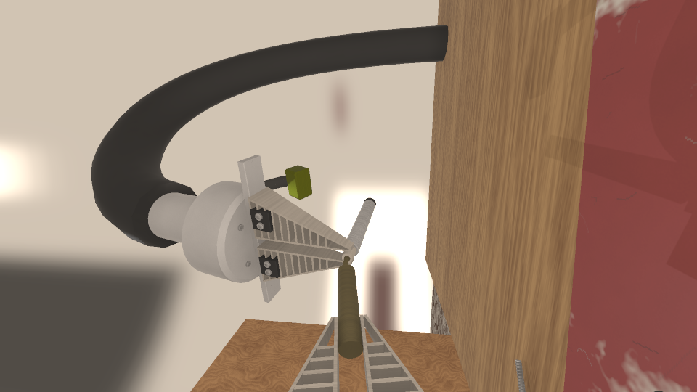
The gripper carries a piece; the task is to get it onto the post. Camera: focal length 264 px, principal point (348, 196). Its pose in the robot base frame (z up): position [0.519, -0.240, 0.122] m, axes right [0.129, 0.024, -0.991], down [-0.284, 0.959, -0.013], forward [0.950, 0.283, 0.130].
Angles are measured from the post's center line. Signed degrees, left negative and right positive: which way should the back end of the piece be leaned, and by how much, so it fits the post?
-15.5°

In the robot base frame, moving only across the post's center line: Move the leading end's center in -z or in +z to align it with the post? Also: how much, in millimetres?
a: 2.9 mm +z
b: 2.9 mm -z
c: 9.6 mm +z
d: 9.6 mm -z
a

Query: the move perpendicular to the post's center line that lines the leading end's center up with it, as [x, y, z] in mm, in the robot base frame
[0.4, 0.1, 2.9]

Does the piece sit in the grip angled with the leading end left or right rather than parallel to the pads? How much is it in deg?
0.0°

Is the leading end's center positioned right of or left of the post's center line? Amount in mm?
2.7 mm right

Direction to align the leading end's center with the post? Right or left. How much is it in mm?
2.7 mm left

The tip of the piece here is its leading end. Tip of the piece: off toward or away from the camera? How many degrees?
Away, 6.1°

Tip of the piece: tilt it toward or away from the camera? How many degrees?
Toward, 6.1°

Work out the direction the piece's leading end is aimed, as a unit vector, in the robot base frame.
[0.98, -0.11, 0.17]

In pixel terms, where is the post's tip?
(344, 264)

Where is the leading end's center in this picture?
(346, 271)

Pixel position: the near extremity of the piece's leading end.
(348, 264)

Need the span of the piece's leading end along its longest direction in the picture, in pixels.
18

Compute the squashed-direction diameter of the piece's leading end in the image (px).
14

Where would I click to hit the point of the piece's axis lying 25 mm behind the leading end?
(347, 298)

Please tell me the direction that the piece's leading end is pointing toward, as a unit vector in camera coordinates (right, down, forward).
[-0.04, -0.38, 0.92]

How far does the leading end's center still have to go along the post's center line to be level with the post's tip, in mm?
7.1 mm

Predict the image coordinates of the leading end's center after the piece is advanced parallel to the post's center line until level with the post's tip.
(348, 264)
